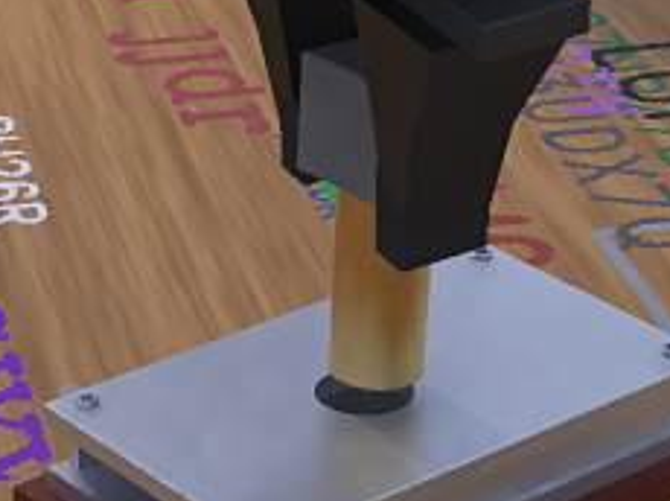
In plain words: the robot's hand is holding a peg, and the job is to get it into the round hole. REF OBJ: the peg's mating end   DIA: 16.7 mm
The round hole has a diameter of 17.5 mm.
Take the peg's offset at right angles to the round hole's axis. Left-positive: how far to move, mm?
1.9 mm
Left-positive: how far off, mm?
-1.9 mm
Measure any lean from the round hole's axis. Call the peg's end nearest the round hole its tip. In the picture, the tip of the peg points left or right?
left
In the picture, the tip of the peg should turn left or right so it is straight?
right
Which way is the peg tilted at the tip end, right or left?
Left
